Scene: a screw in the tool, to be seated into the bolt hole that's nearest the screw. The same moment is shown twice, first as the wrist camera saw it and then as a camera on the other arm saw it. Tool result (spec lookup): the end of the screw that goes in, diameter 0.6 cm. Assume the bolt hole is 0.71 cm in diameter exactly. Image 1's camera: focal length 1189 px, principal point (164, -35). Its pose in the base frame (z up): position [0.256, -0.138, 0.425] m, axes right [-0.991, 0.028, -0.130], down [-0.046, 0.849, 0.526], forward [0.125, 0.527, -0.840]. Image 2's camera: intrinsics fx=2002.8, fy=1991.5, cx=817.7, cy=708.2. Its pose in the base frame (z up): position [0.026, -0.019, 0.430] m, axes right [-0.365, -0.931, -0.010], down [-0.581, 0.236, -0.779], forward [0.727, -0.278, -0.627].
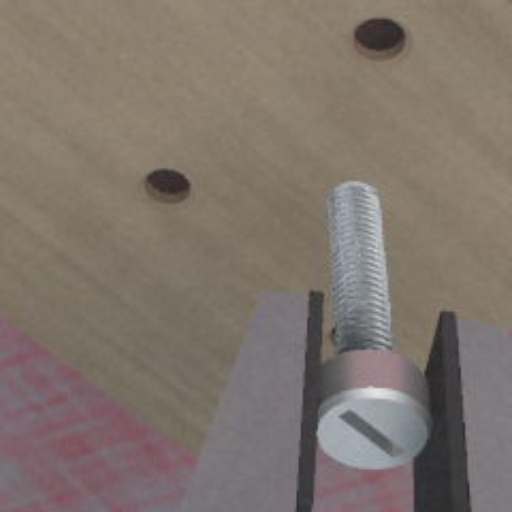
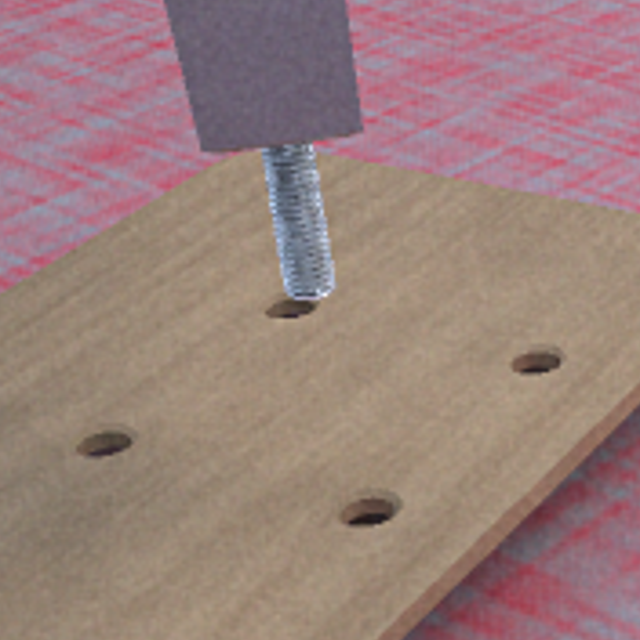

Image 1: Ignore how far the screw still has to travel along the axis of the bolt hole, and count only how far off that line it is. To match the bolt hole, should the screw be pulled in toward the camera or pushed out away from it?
Pulled in
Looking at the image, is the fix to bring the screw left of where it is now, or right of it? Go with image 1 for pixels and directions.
The fix is to bring it right.
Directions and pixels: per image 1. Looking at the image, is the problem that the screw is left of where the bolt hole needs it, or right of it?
It's left of it.
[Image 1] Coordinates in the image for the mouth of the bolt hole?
(379, 43)
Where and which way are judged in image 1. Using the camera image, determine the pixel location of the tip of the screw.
(353, 199)
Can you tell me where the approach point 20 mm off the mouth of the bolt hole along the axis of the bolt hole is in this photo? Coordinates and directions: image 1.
(383, 139)
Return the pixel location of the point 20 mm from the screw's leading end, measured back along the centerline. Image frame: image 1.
(364, 333)
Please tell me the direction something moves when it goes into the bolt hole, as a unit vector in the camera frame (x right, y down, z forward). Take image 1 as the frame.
[0.13, -0.53, 0.84]
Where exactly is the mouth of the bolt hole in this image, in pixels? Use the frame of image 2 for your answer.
(367, 507)
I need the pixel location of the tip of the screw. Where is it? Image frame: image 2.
(310, 289)
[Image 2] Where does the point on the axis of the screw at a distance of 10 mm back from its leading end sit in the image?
(297, 212)
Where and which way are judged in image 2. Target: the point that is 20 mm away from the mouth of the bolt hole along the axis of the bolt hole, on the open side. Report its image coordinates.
(341, 368)
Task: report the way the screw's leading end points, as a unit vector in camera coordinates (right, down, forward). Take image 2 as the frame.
[-0.02, 0.75, 0.66]
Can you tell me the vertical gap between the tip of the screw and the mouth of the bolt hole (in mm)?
29.2
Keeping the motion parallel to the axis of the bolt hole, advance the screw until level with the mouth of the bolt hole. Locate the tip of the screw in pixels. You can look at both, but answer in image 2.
(349, 496)
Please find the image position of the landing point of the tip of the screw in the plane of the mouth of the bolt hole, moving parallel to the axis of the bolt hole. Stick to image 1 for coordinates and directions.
(352, 51)
